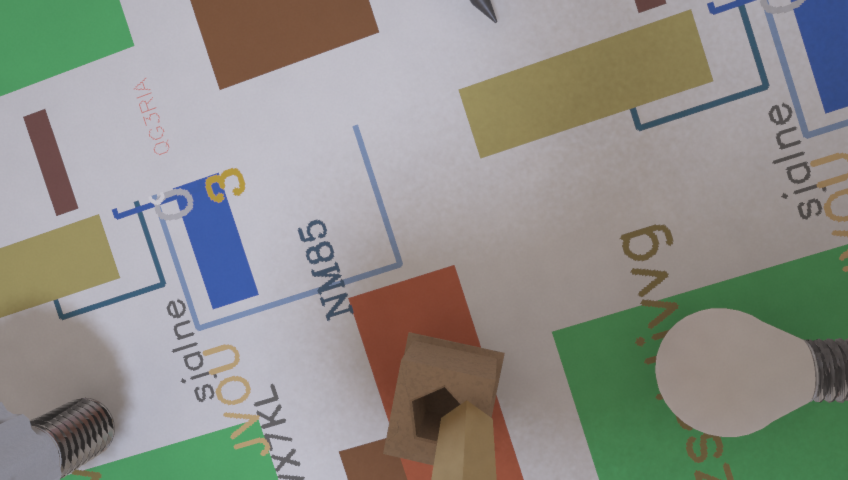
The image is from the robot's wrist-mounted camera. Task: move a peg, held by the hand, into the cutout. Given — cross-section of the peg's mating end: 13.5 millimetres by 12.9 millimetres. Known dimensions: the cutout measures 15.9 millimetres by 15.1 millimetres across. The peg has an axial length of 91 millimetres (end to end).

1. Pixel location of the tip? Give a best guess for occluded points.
(466, 426)

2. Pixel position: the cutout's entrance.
(438, 417)

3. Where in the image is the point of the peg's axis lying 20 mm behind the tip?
(465, 454)

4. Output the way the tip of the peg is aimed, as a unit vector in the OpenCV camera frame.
[0.07, -0.07, 0.99]

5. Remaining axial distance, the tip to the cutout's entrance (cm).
0.30 cm

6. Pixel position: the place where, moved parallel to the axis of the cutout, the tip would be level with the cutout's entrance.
(467, 423)

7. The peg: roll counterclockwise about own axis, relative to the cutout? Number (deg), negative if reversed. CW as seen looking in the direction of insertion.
11

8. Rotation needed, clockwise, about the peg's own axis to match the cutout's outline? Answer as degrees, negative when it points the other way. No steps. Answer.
11

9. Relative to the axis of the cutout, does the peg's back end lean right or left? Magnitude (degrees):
2° right

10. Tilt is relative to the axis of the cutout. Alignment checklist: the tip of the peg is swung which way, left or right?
left

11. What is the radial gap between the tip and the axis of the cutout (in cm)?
0.79
